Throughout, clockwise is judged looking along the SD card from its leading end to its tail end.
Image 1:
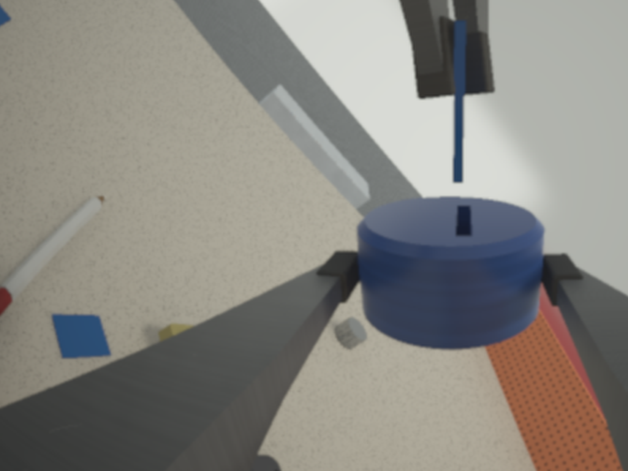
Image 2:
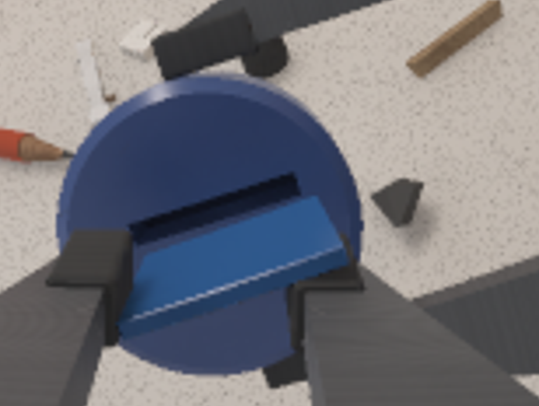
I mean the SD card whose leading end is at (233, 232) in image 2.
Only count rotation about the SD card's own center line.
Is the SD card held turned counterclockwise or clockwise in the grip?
clockwise

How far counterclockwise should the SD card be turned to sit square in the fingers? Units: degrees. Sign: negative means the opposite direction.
21
